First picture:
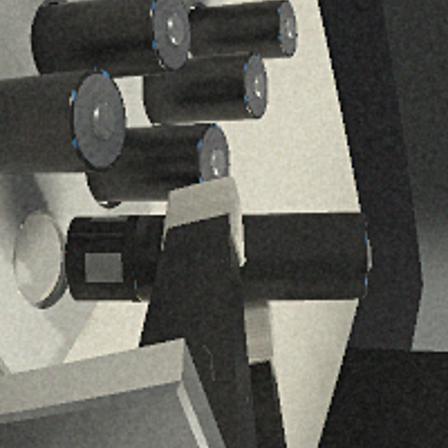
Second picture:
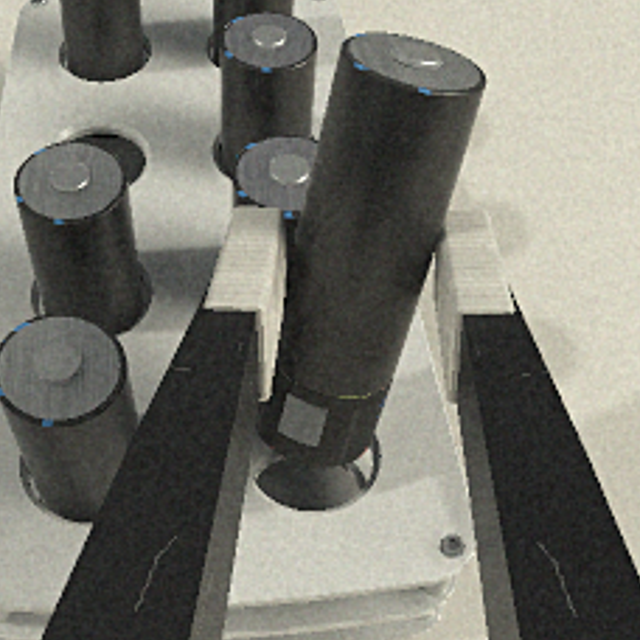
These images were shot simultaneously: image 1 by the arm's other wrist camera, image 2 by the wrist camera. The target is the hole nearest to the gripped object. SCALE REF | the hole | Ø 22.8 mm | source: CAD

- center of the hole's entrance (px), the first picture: x=44, y=258
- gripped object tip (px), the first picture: x=75, y=258
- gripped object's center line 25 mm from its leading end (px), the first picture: x=176, y=258
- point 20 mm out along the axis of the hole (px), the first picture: x=111, y=262
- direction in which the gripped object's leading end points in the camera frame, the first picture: [-1.00, 0.02, 0.06]
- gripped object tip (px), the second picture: x=312, y=425
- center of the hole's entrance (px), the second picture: x=310, y=453
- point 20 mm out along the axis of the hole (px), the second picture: x=315, y=398
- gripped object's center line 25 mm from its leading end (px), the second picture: x=344, y=316
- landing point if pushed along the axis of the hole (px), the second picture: x=310, y=449
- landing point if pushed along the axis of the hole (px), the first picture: x=46, y=257
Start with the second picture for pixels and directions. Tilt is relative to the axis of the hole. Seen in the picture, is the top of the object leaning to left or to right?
right
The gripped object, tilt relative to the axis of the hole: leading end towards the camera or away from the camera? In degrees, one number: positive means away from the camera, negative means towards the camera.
-18
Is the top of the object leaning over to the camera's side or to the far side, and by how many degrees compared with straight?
To the far side, 18 degrees.
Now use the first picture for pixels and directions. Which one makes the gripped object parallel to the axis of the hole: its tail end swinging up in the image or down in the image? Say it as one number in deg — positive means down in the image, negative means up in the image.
+3
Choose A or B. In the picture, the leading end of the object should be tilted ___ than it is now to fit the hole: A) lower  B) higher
B
